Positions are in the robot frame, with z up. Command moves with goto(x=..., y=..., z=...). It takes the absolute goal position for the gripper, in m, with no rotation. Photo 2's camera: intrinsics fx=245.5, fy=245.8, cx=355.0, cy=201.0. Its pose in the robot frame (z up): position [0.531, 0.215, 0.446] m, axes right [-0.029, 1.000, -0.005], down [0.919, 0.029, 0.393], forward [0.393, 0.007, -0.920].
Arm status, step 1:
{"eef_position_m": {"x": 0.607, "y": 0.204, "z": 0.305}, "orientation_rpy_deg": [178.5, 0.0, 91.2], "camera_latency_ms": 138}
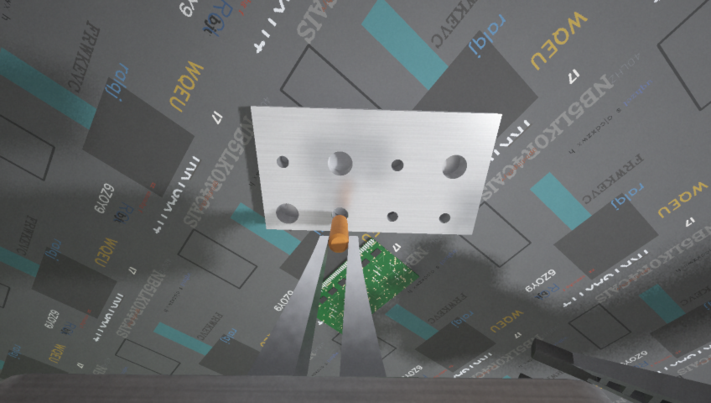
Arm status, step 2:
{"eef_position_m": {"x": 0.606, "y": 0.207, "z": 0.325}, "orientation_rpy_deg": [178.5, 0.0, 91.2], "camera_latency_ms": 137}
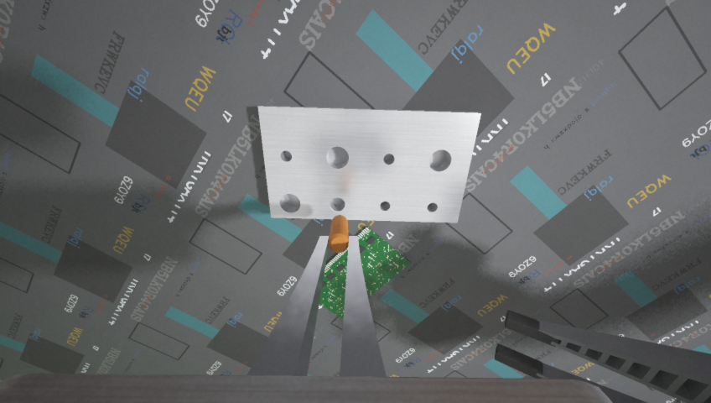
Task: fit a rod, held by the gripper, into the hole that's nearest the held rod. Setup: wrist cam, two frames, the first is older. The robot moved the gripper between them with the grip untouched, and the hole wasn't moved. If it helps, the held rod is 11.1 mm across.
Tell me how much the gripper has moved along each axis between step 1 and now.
{"x": -0.001, "y": 0.003, "z": 0.020}
